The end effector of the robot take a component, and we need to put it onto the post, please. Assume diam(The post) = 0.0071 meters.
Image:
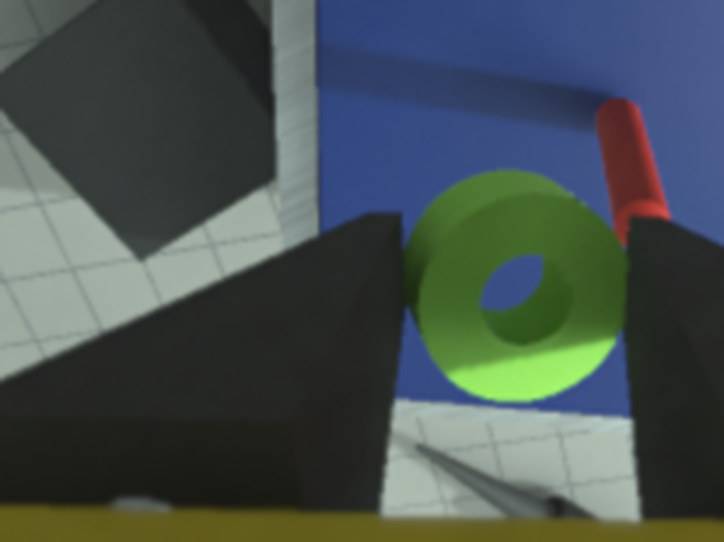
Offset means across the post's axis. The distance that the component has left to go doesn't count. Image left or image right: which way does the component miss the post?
Image left
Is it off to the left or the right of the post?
left
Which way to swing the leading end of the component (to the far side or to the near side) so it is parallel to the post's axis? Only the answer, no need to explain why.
Near side
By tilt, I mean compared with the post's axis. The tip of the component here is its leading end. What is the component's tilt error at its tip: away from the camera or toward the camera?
The tip is off by 8° away from the camera.
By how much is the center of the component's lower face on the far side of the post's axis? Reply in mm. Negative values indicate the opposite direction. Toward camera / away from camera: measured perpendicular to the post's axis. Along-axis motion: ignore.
-8.4
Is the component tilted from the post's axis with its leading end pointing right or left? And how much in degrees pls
Left, 18 deg
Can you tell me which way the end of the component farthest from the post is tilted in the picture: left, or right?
Right
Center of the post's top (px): x=643, y=230
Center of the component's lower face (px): x=500, y=268
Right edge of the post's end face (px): x=661, y=229
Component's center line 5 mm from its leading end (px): x=514, y=285
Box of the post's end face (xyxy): [626, 215, 661, 246]
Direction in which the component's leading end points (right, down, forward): [-0.26, -0.35, 0.90]
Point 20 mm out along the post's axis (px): x=663, y=318
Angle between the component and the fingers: 20 deg
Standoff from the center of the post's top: 20.6 mm
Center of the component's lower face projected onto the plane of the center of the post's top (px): x=504, y=184
